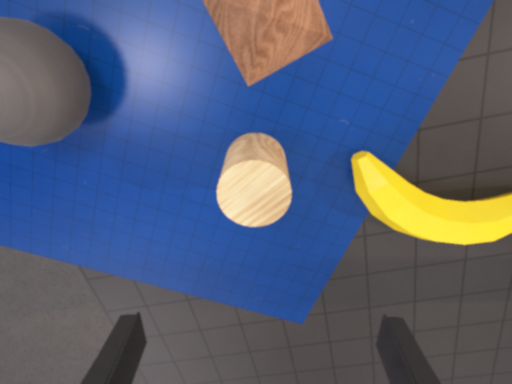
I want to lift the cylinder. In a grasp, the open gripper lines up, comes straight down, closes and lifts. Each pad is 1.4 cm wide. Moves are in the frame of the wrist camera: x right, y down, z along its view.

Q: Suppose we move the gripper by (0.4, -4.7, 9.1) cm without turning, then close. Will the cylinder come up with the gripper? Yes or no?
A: Yes

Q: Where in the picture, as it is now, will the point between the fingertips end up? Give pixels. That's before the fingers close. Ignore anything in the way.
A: (265, 183)

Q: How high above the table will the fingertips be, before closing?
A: 2.0 cm

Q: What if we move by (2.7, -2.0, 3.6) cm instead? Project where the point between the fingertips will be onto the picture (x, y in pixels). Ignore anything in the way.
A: (323, 243)

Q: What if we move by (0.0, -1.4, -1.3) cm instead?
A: (261, 295)

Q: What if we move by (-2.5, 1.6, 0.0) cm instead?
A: (179, 378)

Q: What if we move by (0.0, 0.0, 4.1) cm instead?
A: (259, 288)
